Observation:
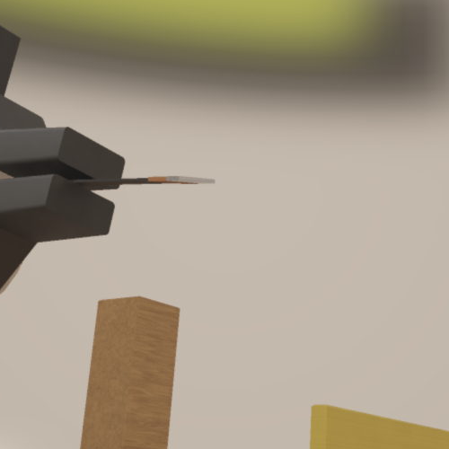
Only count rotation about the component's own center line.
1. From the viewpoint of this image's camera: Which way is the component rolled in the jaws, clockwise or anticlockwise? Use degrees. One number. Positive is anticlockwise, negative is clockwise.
17
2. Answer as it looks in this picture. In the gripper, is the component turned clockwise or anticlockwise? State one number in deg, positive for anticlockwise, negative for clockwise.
17
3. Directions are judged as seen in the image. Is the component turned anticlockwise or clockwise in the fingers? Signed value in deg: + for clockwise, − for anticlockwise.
-17
